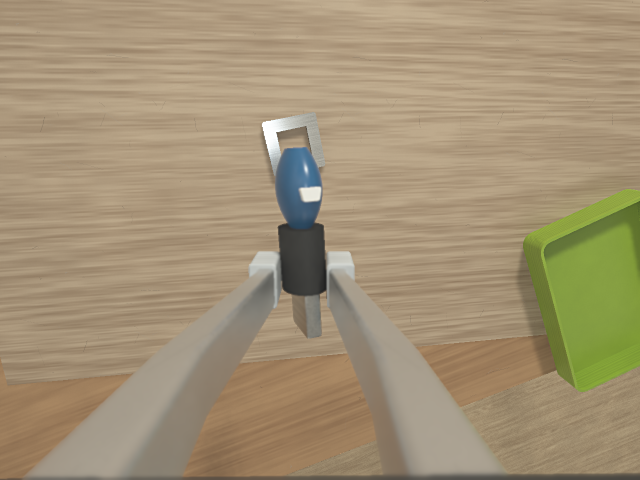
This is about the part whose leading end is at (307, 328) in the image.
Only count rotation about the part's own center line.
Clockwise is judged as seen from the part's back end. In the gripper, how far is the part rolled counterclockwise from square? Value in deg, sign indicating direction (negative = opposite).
20
